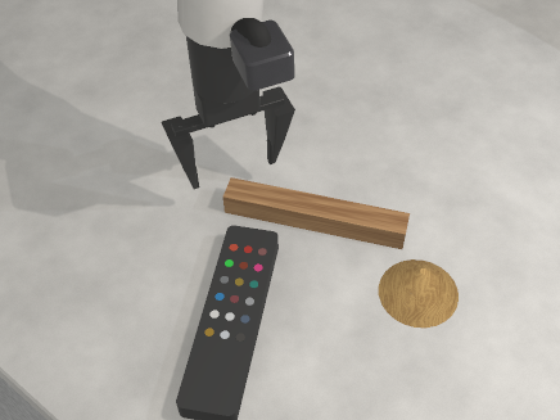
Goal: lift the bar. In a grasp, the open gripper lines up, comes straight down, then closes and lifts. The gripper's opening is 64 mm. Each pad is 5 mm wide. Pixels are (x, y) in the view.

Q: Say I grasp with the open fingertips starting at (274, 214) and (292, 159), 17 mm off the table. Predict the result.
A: It's held firmly, and lifts cleanly.
